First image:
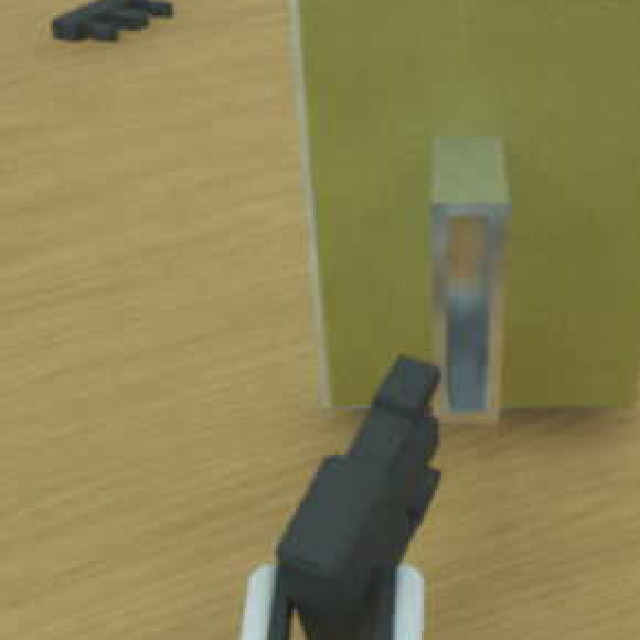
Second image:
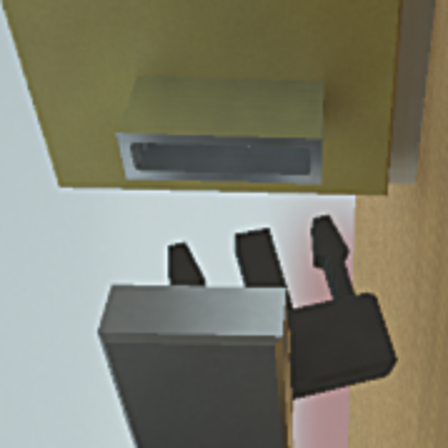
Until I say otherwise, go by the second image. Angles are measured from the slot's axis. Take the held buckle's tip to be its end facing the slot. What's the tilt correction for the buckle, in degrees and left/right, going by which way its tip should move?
22° right
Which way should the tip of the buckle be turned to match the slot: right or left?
Right
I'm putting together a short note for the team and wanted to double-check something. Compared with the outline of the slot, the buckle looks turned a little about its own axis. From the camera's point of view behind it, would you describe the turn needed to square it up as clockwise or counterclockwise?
Counterclockwise
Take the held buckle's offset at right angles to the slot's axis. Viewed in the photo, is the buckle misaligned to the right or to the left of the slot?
Right
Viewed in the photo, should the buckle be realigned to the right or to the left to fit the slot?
Left
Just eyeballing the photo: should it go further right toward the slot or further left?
It should go further left.
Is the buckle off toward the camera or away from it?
away
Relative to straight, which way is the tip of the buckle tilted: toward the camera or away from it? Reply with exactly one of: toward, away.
toward
